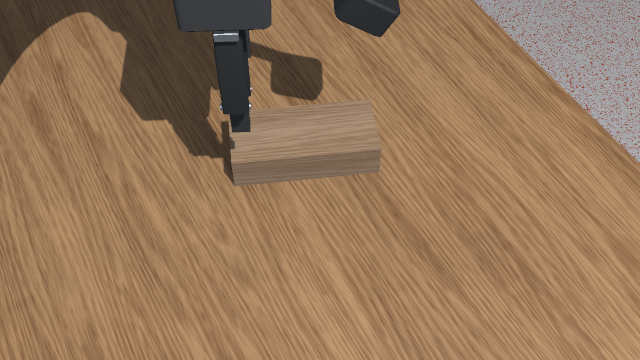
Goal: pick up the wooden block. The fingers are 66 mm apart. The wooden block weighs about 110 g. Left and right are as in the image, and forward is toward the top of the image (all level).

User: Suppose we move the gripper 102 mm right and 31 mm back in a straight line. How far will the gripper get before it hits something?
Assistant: All the way
